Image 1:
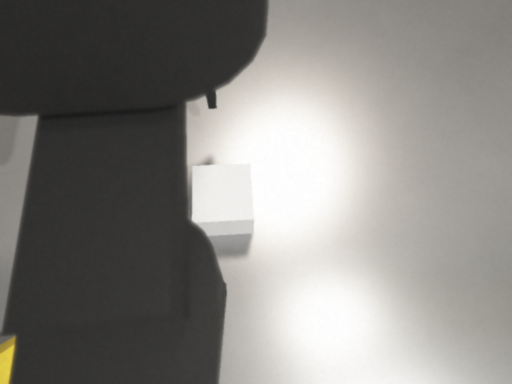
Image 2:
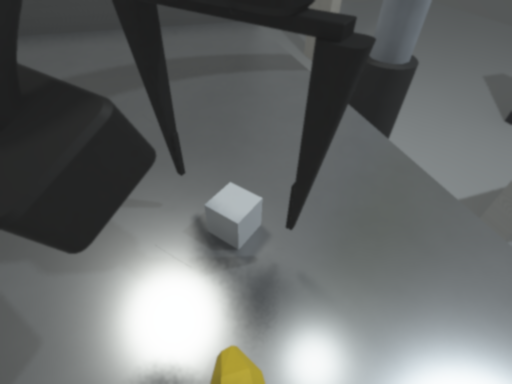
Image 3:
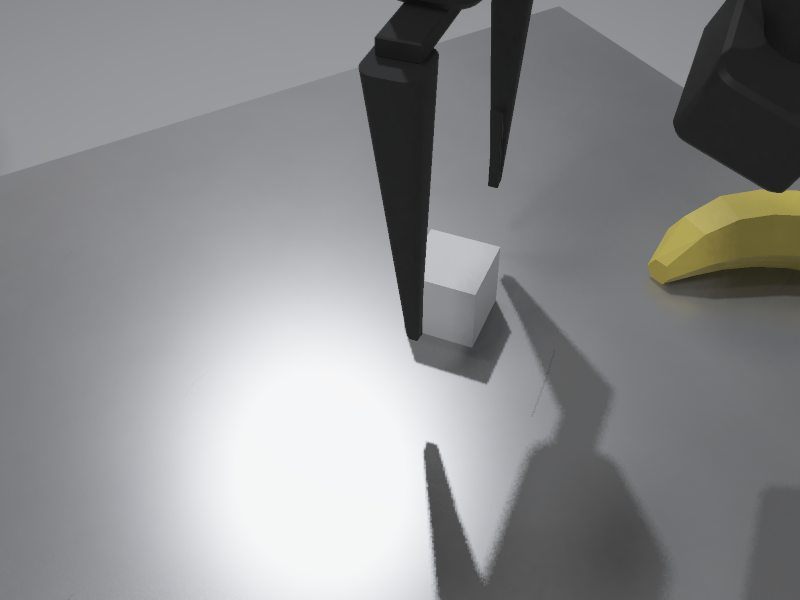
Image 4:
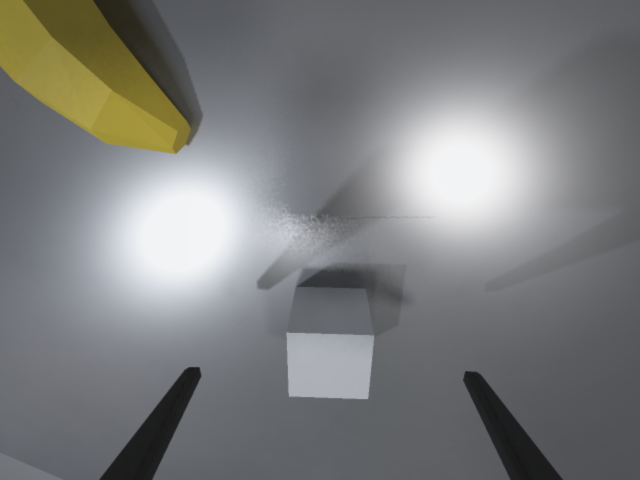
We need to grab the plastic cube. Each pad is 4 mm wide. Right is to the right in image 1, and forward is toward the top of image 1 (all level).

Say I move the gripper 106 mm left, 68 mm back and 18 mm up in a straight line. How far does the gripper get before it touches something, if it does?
All the way
